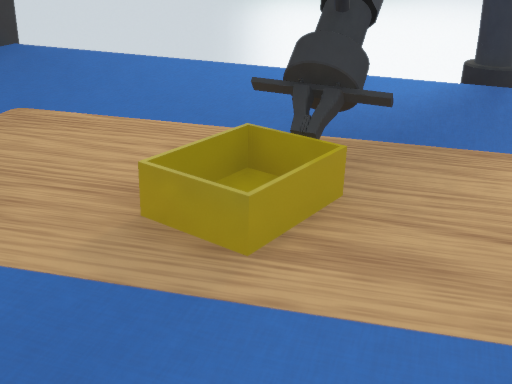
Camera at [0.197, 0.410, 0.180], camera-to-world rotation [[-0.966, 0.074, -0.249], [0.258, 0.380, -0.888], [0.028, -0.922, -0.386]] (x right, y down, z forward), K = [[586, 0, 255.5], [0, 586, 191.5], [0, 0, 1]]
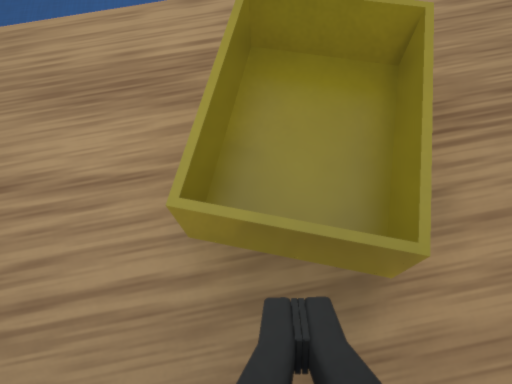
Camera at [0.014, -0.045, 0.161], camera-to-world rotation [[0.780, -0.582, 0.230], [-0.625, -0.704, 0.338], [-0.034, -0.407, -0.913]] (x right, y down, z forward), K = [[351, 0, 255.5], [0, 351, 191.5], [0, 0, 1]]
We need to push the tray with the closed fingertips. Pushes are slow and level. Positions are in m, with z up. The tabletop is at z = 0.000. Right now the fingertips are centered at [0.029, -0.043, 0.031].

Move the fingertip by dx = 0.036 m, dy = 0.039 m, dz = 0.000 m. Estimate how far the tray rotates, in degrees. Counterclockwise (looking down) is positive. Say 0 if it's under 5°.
0
